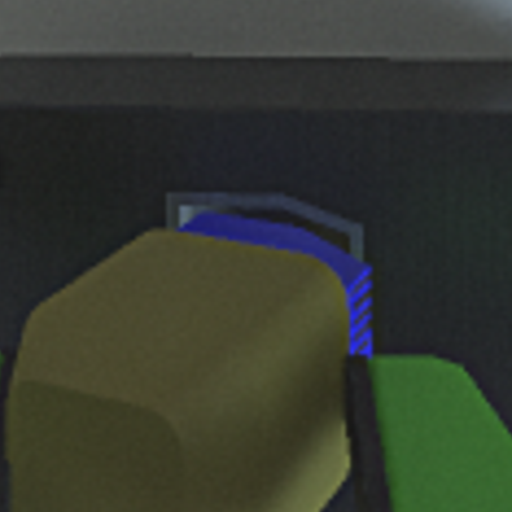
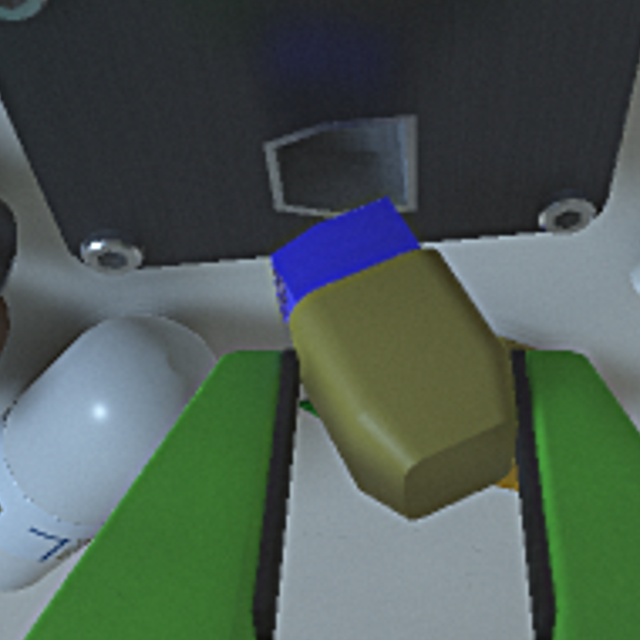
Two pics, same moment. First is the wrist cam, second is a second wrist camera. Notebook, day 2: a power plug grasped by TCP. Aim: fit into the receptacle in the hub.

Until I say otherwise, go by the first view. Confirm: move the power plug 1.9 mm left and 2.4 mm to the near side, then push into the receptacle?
Not yet. That move goes the wrong way. Swing the power plug's tail end 20.6 degrees right and 6.1 degrees to the near side, pivoting on its tip. Move the power plug 1.9 mm left and 2.4 mm to the far side. Then guide it straight in.
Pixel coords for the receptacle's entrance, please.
[265, 291]
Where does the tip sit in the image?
[286, 310]
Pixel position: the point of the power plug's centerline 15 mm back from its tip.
[201, 390]
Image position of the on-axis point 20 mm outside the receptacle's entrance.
[252, 386]
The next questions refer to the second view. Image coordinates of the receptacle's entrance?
[343, 171]
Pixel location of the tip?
[332, 259]
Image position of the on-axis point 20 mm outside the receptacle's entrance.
[357, 319]
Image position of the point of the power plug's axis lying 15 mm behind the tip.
[392, 359]
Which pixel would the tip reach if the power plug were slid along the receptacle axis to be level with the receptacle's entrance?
[325, 185]
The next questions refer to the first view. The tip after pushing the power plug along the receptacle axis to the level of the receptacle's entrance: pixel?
[290, 266]
